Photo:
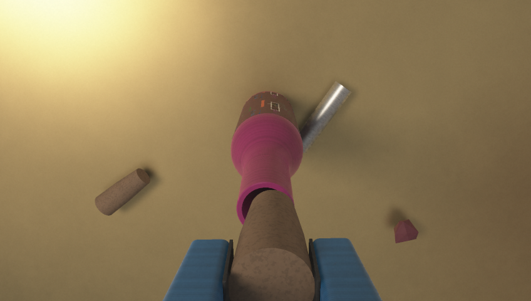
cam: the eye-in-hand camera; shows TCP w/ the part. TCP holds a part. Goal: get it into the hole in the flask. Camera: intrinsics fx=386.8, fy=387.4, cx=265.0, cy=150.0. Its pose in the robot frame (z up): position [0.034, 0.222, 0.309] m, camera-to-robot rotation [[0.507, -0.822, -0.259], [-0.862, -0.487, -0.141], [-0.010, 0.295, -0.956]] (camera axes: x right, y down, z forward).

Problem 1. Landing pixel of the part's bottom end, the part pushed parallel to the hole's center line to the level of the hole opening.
(271, 188)

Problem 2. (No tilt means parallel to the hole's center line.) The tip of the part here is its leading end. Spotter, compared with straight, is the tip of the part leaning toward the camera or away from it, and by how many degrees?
Away from the camera, 4°

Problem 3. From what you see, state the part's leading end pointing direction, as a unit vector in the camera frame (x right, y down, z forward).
[0.02, -0.23, 0.97]

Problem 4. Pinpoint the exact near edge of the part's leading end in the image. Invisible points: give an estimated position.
(272, 189)

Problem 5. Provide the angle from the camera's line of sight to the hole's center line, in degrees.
26

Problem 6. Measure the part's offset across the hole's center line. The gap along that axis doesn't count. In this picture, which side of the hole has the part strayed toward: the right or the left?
It has strayed toward the right.

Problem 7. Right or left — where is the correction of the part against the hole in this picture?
Left

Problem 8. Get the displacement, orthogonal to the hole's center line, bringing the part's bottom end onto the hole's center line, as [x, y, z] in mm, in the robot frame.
[-8.8, -2.4, 0.0]

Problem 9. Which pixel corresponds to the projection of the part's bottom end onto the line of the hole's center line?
(264, 235)

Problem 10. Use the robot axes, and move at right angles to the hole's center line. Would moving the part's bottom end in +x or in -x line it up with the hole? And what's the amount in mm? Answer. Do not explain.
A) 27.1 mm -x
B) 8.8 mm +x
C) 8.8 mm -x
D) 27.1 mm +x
C

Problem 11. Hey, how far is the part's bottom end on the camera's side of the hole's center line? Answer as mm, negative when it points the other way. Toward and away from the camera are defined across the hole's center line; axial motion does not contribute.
8.8

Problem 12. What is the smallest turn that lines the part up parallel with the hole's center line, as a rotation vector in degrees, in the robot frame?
[3, -3, 0]

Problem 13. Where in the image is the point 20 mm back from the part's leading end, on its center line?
(271, 239)

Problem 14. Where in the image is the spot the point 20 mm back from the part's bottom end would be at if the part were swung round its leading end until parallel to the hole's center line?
(272, 243)

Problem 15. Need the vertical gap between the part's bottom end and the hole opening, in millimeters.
19.3

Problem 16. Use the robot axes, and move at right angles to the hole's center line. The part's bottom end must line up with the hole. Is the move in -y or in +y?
-y

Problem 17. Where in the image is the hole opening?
(265, 209)
